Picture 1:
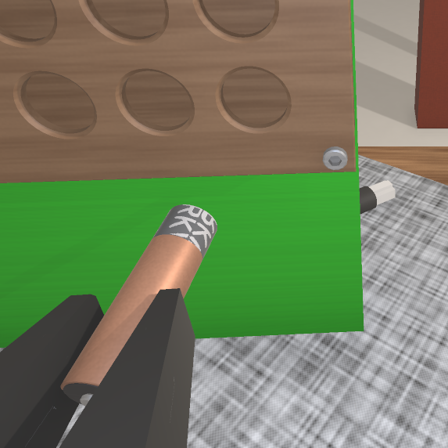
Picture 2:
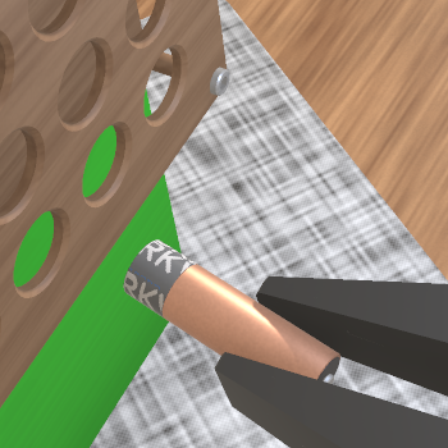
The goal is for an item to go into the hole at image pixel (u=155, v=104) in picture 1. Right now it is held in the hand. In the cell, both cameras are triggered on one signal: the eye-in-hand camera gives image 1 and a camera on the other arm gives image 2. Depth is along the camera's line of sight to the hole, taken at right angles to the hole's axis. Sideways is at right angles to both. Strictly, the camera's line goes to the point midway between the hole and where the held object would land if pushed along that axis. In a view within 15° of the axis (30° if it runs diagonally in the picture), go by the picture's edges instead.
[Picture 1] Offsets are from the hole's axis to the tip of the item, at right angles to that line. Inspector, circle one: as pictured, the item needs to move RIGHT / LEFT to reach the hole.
Left
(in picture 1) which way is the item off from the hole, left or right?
right
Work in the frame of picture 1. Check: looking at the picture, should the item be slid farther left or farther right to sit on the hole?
Farther left
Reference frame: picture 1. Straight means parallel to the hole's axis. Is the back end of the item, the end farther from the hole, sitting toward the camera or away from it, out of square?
Away from it
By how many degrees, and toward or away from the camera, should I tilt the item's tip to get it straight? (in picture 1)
9.3 degrees, away from the camera.
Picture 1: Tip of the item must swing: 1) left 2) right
1
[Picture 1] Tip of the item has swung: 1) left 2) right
2
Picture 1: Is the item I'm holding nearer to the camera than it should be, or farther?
It's farther than it should be.
